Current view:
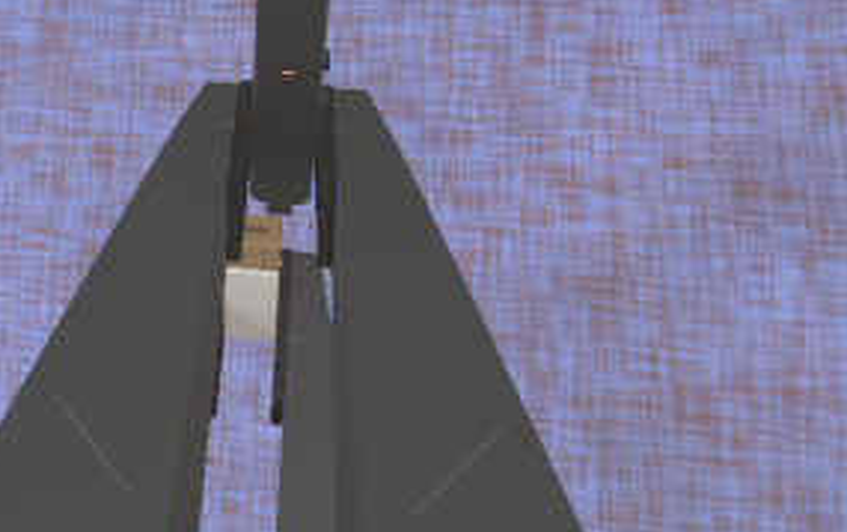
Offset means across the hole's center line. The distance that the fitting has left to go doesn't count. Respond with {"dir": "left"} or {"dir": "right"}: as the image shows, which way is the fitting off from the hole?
{"dir": "right"}
